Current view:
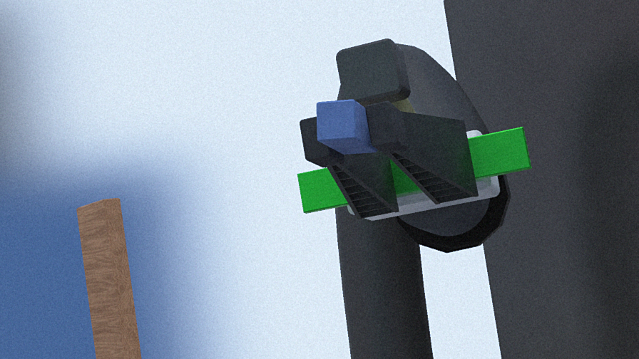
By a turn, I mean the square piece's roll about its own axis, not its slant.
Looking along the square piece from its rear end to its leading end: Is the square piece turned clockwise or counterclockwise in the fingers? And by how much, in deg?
counterclockwise, 8°
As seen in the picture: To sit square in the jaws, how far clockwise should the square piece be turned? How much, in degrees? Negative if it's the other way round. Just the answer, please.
-8
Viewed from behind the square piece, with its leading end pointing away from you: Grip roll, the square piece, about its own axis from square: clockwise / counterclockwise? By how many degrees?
counterclockwise, 8°
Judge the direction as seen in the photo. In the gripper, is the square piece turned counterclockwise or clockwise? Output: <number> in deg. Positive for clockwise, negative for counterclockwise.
8
